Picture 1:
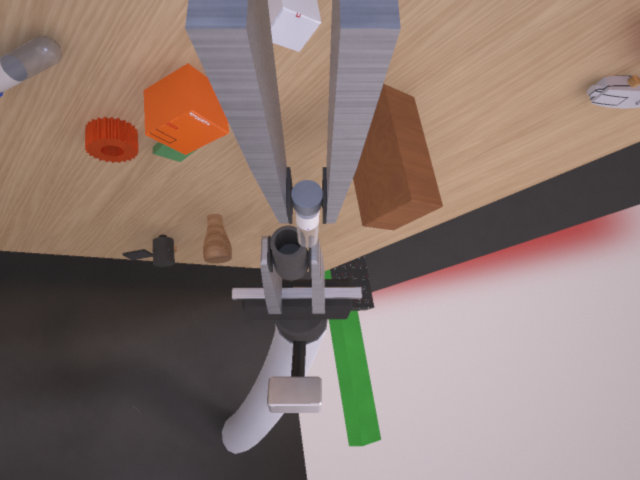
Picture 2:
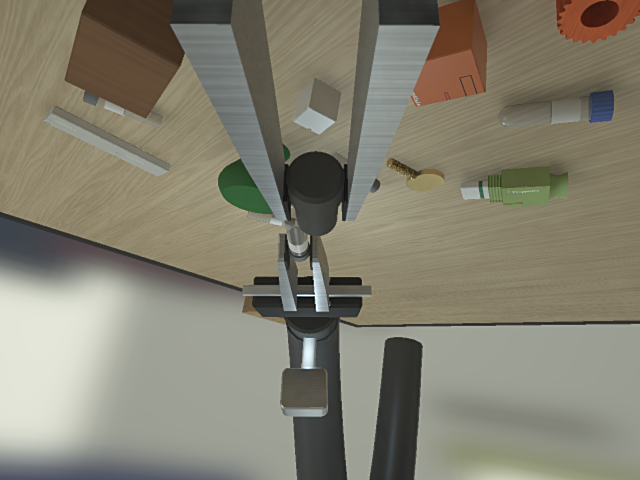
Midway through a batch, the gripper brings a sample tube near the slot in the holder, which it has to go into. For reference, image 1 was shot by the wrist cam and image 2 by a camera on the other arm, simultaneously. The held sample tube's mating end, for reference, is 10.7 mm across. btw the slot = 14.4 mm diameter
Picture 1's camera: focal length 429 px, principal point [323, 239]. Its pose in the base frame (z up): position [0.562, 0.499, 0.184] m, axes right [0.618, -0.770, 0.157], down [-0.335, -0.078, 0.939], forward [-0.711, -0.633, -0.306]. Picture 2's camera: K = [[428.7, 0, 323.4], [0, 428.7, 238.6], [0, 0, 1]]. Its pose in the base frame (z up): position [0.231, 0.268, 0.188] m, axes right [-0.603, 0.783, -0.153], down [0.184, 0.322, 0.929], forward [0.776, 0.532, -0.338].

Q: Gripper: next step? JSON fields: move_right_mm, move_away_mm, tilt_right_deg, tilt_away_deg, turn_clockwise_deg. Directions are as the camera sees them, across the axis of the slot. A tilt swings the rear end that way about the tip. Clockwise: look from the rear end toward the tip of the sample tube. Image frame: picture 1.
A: {"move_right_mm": -10.7, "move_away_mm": 0.3, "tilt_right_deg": -1, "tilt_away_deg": 0, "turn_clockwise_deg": 0}
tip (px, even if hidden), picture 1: [307, 238]
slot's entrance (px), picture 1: [287, 241]
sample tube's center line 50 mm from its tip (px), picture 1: [307, 199]
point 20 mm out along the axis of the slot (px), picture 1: [285, 228]
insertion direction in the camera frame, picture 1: [-0.02, 0.33, 0.94]
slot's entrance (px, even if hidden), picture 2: [317, 217]
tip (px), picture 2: [294, 217]
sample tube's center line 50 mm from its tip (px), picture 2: [299, 248]
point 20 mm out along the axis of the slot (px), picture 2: [317, 231]
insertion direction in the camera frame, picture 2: [0.00, -0.32, -0.95]
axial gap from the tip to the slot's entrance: 2.2 mm
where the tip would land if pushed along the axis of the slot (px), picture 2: [294, 215]
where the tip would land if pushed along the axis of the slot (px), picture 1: [307, 240]
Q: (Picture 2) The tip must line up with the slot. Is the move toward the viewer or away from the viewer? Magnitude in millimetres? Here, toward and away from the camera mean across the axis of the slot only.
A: toward, 2.1 mm
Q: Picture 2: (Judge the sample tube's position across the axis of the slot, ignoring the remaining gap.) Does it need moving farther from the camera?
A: No.
